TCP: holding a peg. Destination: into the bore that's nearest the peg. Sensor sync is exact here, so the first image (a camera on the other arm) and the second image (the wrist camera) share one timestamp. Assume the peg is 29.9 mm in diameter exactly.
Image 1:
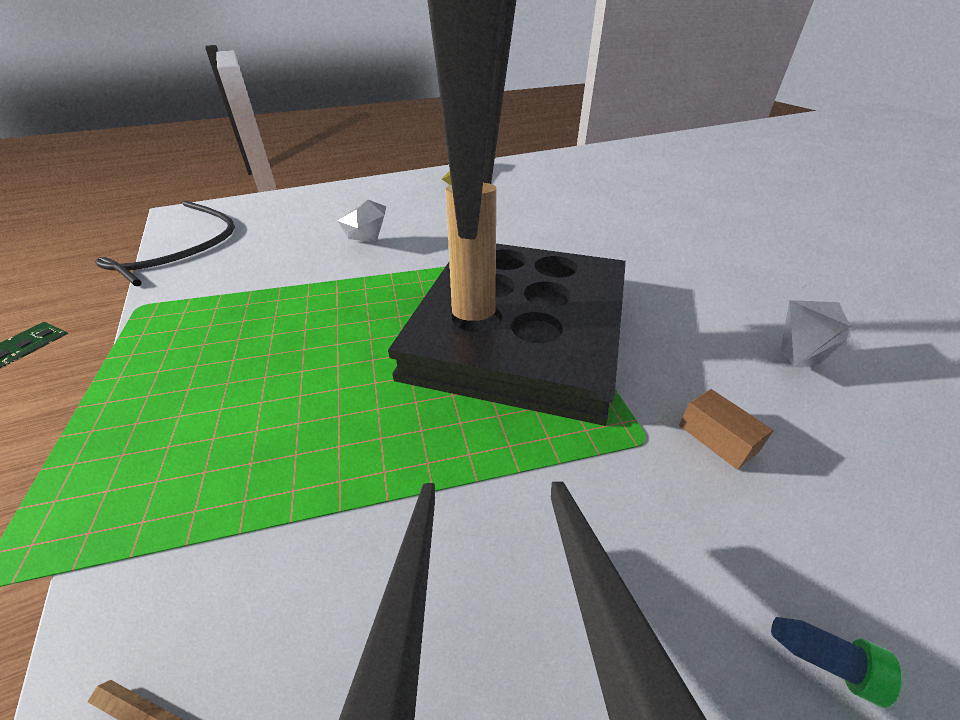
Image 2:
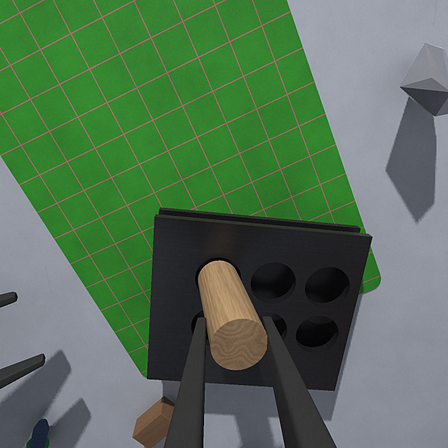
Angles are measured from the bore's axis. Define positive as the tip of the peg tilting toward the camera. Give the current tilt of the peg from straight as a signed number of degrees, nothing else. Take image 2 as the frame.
-2

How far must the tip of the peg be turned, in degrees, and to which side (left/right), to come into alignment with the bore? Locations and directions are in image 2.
7 degrees, right

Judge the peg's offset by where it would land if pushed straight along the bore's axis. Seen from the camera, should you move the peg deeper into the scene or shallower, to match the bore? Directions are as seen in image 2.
Deeper

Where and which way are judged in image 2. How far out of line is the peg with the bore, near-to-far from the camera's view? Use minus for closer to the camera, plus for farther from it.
-2.1 mm

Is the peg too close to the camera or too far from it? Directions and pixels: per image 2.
Too close
